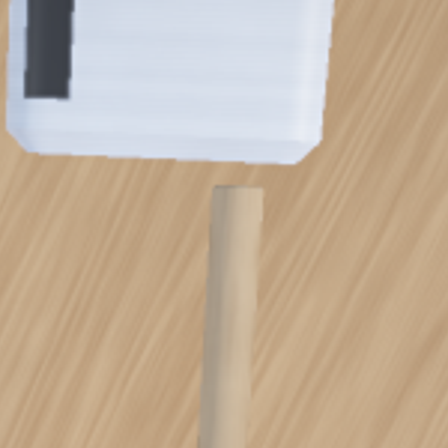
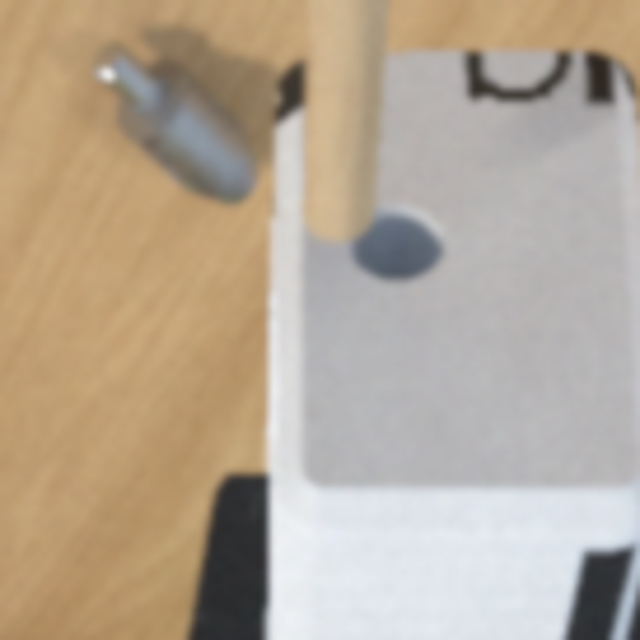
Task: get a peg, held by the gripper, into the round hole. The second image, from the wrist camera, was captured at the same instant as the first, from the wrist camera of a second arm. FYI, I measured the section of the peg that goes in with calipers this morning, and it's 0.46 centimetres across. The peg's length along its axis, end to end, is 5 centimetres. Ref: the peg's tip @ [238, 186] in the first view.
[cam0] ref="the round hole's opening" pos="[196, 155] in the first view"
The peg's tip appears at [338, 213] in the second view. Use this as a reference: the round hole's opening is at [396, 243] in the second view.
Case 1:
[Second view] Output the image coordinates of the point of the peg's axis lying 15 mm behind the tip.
[346, 45]
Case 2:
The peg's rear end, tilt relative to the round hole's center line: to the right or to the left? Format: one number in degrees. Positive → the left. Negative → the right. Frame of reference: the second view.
0
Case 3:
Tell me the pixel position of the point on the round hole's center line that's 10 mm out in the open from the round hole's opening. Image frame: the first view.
[188, 272]
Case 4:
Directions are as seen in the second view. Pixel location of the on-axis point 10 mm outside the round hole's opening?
[407, 126]
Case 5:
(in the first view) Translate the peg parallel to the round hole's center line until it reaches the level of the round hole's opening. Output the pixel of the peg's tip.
[240, 156]
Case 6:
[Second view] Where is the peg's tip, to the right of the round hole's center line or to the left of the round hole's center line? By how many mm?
left, 3.9 mm
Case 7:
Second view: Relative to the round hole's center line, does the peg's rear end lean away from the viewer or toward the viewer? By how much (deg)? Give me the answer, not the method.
toward, 5°
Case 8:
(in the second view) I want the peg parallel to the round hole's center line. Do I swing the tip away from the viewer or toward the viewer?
toward
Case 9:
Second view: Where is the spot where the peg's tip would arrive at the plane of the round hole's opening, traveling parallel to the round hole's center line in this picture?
[336, 241]
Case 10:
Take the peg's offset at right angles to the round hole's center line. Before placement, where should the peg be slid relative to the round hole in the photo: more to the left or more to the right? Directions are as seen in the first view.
It should be slid more to the left.
